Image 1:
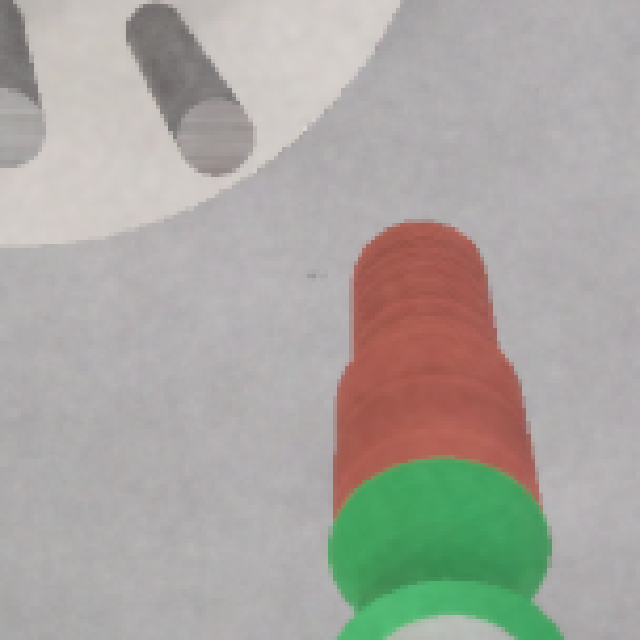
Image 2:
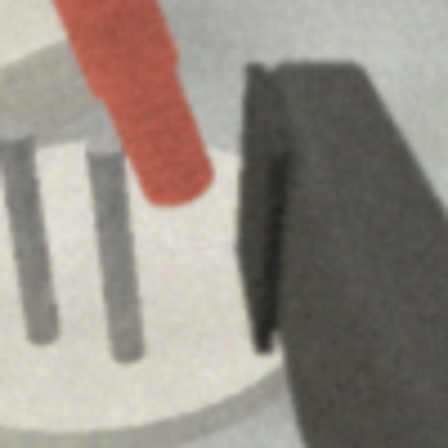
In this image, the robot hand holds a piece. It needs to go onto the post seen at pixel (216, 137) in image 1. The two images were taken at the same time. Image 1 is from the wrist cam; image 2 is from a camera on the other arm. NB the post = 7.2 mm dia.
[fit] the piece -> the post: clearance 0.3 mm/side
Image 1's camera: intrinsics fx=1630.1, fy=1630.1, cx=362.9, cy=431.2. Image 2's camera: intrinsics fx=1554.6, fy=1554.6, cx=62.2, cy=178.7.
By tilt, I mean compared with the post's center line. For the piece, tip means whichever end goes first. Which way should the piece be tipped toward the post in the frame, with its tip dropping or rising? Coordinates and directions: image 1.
dropping
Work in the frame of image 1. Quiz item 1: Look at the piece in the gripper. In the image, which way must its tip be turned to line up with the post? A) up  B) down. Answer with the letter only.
B
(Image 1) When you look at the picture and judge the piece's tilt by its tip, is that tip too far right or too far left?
The tip is too far right.
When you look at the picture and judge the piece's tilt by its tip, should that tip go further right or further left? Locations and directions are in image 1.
The tip should go further left.
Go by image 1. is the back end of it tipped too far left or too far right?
left
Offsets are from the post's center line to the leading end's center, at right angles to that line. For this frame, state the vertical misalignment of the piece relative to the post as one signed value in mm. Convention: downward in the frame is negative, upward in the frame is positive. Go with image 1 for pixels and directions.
-15 mm
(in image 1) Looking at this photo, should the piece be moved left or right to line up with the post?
It should be moved left.
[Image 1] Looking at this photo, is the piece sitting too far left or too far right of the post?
It's sitting too far right.
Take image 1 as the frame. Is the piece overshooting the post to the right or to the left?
right
